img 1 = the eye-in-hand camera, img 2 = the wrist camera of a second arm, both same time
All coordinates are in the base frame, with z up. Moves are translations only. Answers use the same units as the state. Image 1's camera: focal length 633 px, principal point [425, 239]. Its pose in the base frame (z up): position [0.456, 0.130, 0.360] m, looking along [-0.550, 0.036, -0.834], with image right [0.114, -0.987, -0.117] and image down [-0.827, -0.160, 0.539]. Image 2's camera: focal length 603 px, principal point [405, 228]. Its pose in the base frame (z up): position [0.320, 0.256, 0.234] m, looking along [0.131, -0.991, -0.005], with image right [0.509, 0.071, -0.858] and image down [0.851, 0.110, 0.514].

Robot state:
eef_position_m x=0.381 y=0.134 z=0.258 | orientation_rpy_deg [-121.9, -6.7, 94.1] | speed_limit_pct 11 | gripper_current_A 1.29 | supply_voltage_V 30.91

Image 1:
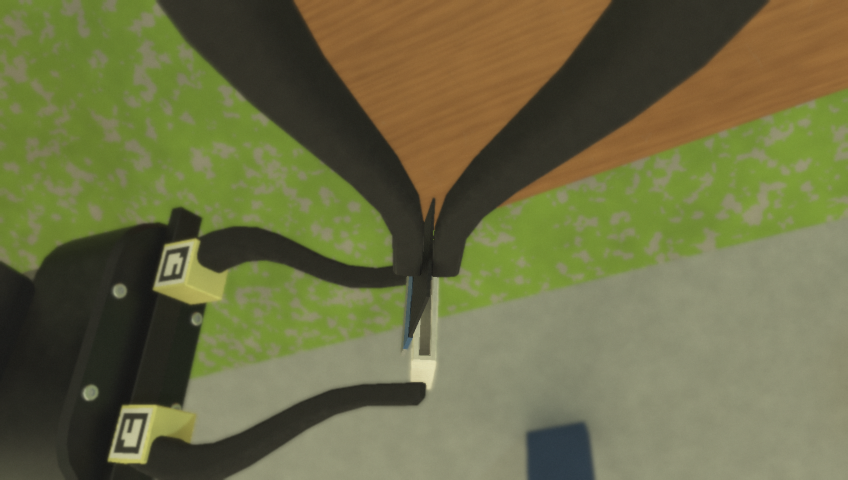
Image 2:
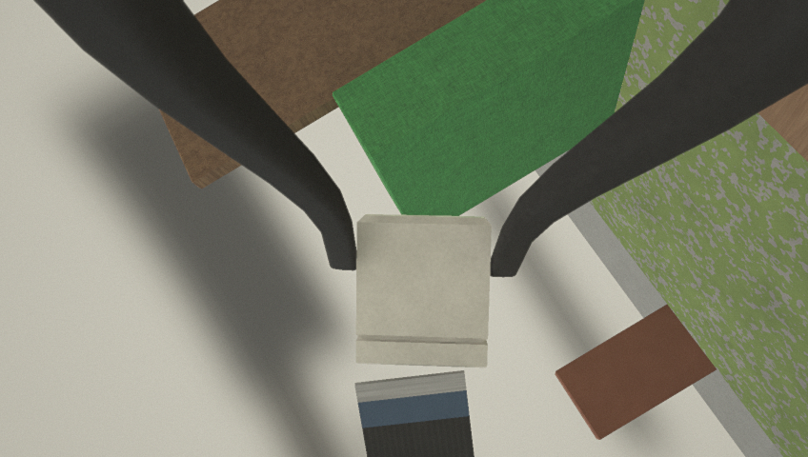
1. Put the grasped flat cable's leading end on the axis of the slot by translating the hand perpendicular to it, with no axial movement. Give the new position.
x=0.382 y=0.130 z=0.256
